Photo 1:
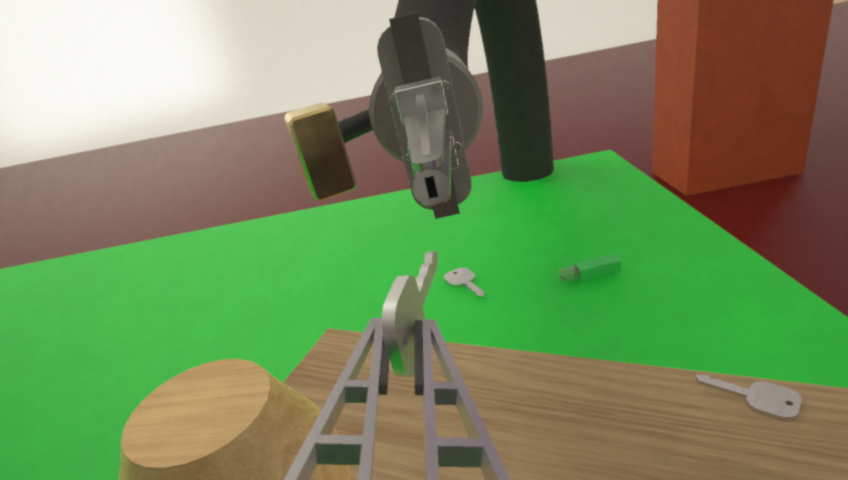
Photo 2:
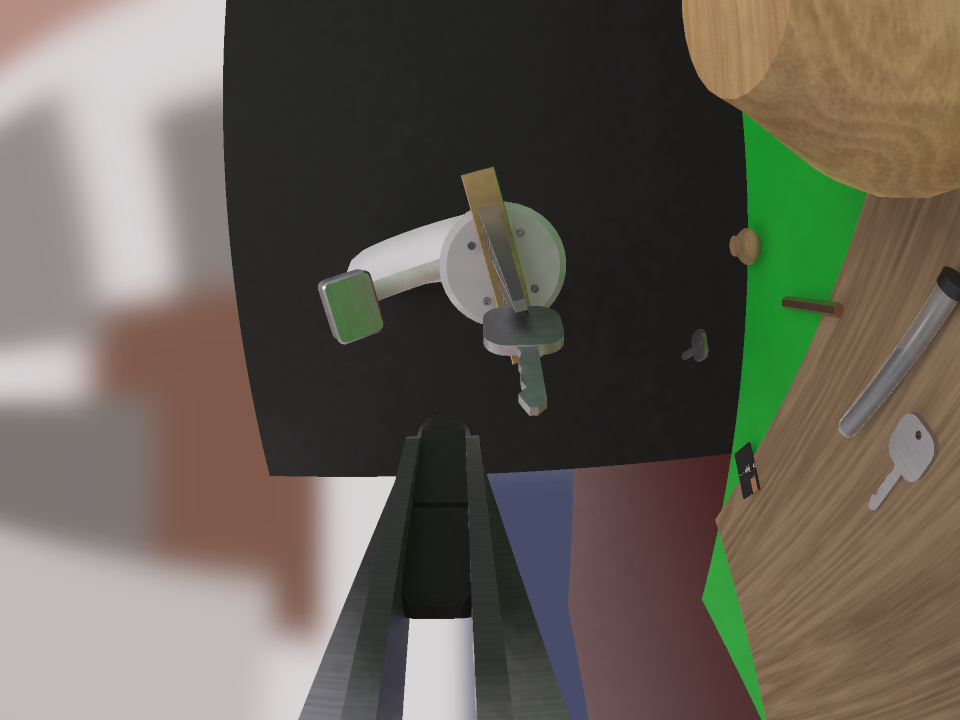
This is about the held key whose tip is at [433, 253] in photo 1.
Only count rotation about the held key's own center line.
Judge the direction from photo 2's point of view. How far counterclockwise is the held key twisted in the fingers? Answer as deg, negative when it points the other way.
-14

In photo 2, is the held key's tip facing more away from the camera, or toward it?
toward

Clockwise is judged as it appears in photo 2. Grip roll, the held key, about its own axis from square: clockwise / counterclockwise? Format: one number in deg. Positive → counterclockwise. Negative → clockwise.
-14

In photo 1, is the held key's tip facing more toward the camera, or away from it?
away

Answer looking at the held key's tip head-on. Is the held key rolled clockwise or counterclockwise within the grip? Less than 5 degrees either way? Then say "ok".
clockwise
